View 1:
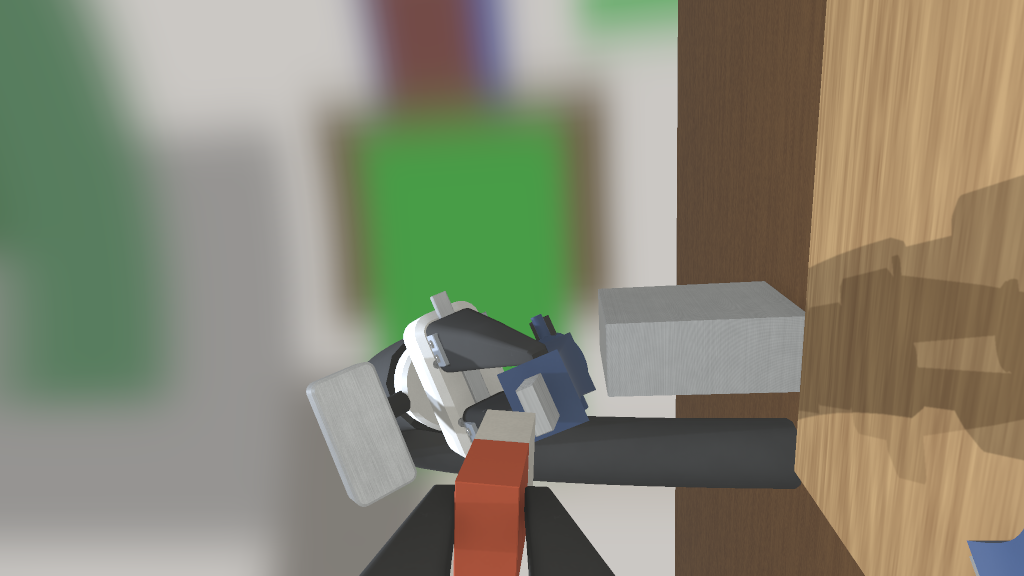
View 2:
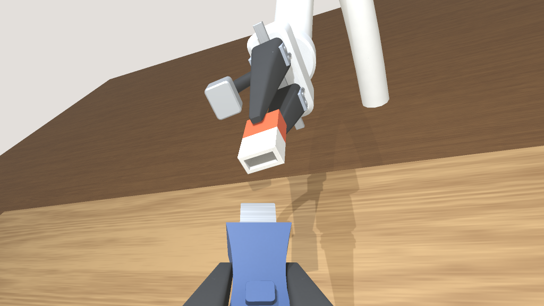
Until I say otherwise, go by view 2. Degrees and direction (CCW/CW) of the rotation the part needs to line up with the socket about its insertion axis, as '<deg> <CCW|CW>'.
27 CCW

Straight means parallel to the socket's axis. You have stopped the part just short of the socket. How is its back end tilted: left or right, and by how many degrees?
Right, 7°

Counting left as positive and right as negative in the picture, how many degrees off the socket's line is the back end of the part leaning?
-7°

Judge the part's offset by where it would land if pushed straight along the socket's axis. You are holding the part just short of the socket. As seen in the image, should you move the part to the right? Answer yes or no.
No

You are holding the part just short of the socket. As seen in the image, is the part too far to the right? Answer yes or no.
Yes

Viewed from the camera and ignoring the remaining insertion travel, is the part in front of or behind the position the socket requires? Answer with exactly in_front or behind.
behind

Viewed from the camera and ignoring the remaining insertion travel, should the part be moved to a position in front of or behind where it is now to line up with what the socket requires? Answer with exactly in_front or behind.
in_front
